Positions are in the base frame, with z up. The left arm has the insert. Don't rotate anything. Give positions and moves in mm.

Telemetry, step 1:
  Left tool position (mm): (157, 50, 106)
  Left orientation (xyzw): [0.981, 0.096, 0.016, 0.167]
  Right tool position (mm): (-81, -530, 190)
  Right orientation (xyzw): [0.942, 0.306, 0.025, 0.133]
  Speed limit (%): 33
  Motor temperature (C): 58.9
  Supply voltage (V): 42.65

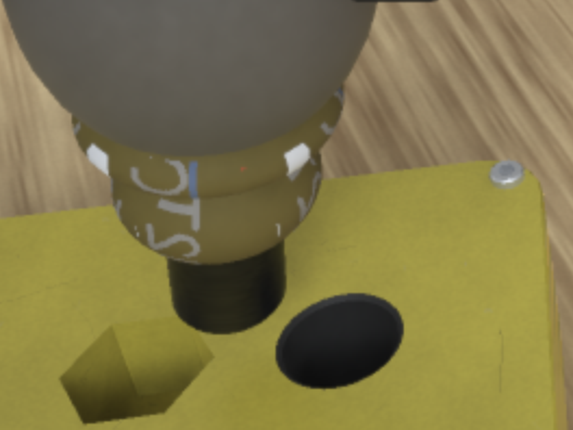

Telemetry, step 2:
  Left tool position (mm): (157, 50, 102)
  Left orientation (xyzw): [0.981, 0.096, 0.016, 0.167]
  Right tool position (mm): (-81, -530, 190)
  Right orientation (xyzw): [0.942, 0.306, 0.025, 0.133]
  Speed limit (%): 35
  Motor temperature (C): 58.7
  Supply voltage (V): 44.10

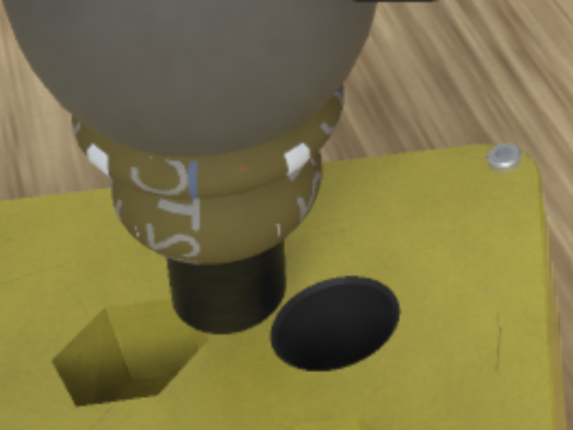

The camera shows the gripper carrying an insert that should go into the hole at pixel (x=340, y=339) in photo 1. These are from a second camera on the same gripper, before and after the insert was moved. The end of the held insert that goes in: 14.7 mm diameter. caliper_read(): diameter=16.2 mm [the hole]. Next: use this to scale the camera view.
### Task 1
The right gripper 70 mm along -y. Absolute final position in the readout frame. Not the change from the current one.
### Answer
(-81, -600, 190)
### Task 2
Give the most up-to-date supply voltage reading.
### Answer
44.10 V
